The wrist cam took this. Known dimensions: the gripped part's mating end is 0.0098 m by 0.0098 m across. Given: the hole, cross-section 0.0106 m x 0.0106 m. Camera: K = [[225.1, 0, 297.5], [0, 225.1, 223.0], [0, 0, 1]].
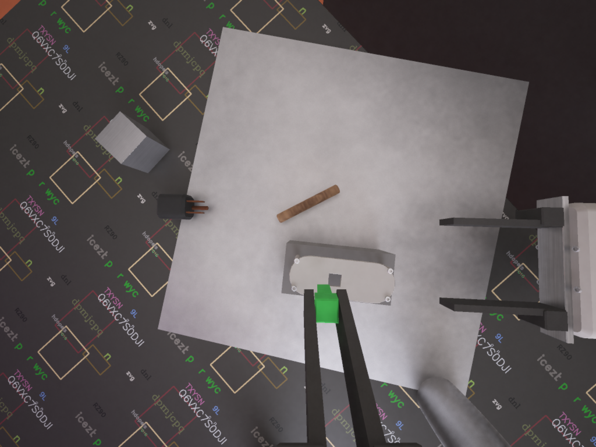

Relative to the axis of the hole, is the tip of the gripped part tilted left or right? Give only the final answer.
Right
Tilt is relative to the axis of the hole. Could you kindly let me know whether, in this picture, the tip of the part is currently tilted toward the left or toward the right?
The tip is tilted toward the right.
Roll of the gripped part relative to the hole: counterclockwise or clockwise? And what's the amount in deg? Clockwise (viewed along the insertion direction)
Counterclockwise, 6°
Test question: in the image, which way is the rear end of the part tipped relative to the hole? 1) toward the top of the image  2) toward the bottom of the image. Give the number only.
1
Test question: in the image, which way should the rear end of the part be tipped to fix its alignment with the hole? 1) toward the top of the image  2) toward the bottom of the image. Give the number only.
2
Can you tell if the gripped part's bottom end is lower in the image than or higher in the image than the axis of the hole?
Lower
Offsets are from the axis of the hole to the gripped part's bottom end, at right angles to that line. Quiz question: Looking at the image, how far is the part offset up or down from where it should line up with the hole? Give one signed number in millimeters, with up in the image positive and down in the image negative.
-5.0 mm
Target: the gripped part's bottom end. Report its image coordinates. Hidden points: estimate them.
(323, 290)
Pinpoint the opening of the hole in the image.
(334, 280)
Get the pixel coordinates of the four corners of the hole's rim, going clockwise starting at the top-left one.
(329, 273), (341, 274), (340, 286), (327, 285)
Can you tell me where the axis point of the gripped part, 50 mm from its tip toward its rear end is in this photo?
(326, 310)
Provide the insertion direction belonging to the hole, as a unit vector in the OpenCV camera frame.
[0.03, 0.02, 1.00]
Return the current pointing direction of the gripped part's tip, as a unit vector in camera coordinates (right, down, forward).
[0.07, 0.07, 0.99]
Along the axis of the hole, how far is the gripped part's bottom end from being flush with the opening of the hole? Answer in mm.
Can't tell exactly when looking along the axis: roughly 7 to 28 mm. A side view would settle it.
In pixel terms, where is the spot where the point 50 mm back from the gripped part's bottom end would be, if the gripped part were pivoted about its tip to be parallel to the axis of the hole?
(329, 314)
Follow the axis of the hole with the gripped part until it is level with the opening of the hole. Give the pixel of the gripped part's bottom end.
(321, 285)
